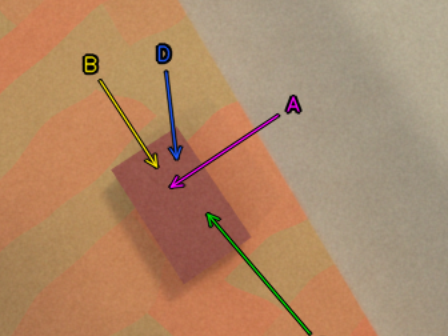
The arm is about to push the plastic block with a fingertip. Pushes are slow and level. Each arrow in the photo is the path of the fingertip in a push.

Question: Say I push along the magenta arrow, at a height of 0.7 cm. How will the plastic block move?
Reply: It slides, and turns counterclockwise by about 20° (seen from above).
